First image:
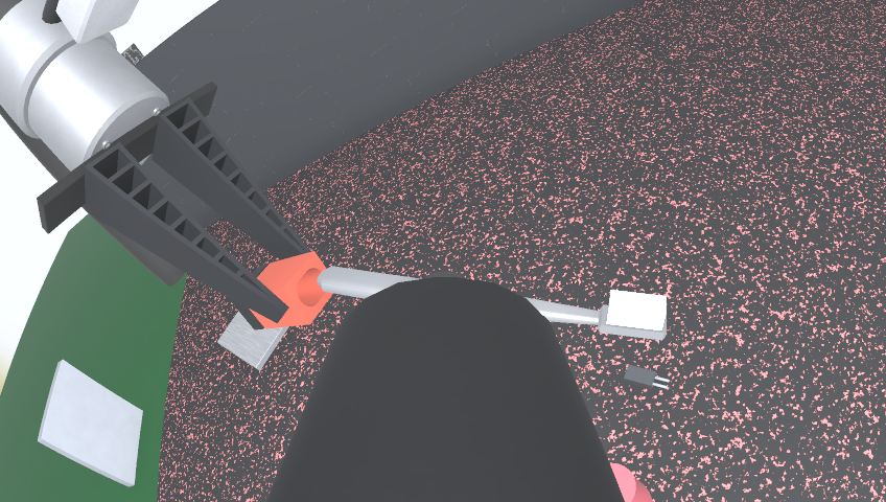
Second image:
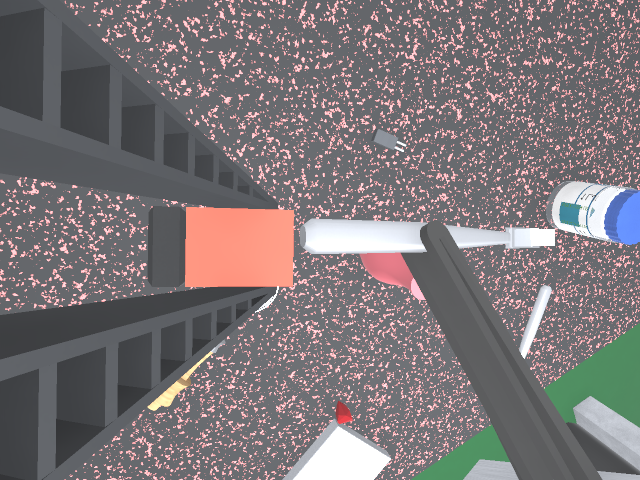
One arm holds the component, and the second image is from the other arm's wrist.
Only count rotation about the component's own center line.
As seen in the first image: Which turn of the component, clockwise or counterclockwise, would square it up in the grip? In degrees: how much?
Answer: 20° clockwise
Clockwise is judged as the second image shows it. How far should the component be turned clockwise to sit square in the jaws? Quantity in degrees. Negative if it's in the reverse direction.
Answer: -20
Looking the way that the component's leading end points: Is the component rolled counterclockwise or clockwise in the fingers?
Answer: counterclockwise
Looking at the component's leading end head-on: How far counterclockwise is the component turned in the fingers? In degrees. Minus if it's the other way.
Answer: -20
